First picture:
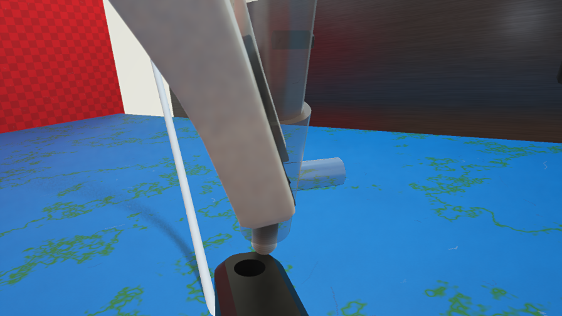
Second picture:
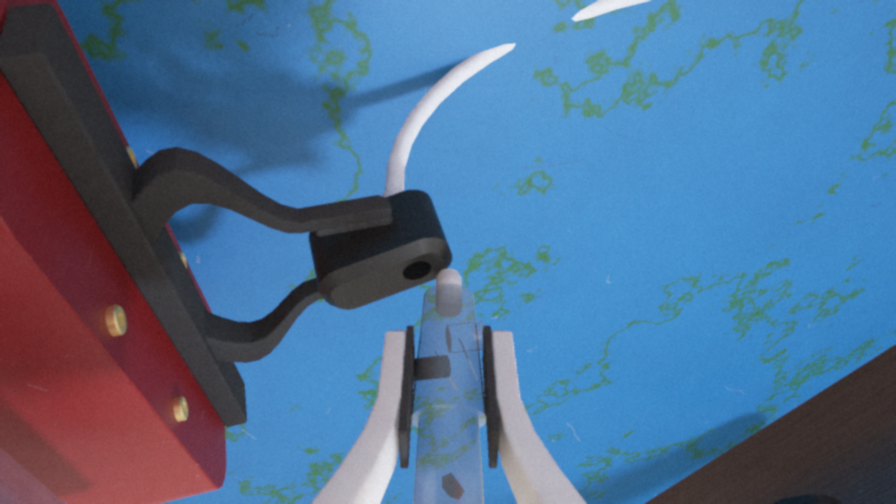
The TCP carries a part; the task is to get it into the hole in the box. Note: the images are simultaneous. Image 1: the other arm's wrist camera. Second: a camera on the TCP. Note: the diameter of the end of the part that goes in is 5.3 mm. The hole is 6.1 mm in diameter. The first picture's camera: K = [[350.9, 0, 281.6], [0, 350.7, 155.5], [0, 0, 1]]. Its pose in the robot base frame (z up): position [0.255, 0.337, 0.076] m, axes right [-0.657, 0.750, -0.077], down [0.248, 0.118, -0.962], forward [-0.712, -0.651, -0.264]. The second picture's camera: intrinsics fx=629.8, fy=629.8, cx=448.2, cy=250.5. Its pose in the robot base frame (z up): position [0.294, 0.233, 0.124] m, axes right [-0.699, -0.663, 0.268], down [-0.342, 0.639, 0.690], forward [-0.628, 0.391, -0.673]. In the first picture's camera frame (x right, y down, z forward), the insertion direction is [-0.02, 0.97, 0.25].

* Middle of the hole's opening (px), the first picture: (249, 267)
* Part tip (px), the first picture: (264, 247)
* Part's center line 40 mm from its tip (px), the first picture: (272, 57)
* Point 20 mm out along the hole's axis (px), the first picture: (249, 168)
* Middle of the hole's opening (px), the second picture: (417, 270)
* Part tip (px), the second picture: (448, 274)
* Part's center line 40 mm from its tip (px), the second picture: (448, 466)
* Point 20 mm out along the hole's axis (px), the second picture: (443, 353)
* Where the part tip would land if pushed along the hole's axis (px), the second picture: (447, 271)
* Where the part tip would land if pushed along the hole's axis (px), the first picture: (264, 250)

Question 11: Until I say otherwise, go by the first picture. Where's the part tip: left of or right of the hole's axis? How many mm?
Right, 3 mm

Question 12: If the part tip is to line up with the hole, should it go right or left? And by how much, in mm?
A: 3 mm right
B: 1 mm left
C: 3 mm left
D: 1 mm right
C

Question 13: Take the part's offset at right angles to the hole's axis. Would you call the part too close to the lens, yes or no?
No

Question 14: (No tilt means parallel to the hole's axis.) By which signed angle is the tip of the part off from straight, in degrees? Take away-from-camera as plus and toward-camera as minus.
+16°

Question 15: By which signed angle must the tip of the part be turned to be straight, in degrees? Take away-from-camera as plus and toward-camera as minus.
-16°

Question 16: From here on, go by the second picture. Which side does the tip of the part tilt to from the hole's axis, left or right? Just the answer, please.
Right

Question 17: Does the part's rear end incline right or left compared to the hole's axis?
Left

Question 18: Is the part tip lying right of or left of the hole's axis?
Right

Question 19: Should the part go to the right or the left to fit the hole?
It should go to the left.

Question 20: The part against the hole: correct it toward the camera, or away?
toward the camera

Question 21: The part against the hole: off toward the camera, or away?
away
